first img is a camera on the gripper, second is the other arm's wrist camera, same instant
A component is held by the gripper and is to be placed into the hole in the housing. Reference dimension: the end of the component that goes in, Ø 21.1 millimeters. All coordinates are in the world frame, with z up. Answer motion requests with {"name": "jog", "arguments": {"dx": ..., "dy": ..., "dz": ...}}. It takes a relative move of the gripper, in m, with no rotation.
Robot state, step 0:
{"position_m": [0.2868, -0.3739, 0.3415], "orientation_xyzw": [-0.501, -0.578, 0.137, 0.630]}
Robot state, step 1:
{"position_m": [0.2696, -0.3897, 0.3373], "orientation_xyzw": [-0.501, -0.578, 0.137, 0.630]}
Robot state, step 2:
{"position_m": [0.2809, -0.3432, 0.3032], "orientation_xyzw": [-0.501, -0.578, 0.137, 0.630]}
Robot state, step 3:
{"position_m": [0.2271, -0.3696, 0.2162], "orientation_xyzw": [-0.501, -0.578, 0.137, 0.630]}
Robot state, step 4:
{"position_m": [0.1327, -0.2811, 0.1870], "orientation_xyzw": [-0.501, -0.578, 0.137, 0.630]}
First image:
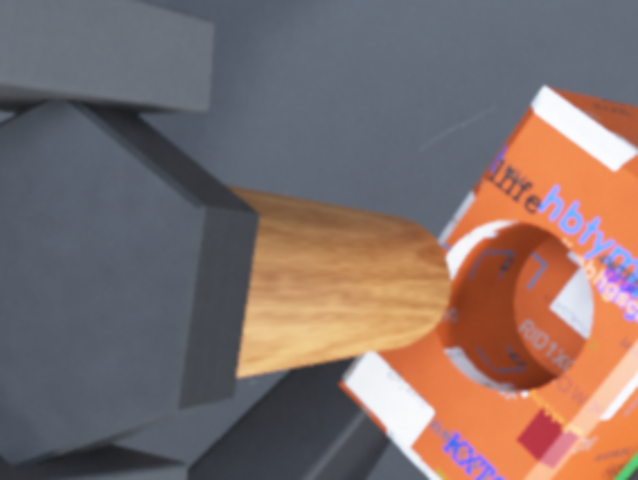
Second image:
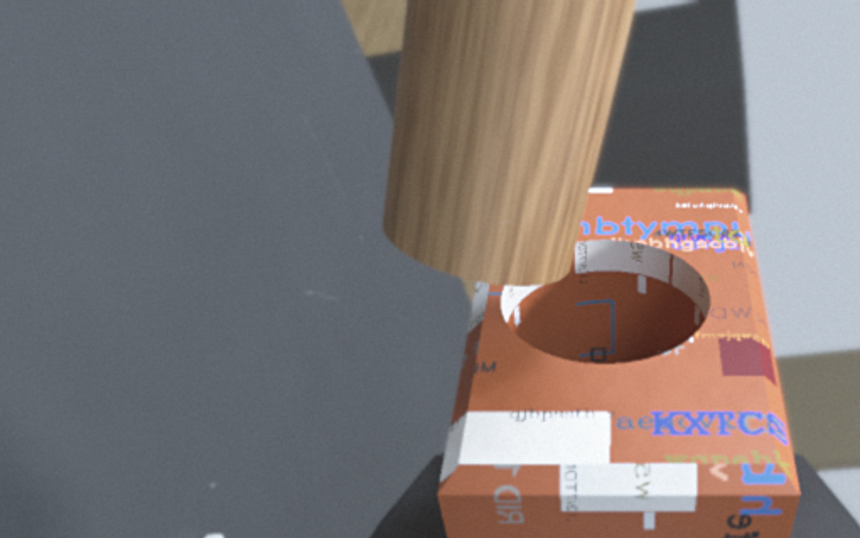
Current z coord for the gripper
0.1870 m
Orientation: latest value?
[-0.501, -0.578, 0.137, 0.630]
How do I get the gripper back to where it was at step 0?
{"name": "jog", "arguments": {"dx": 0.1541, "dy": -0.0928, "dz": 0.1545}}
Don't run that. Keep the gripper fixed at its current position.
{"name": "jog", "arguments": {"dx": 0.0000, "dy": 0.0000, "dz": 0.0000}}
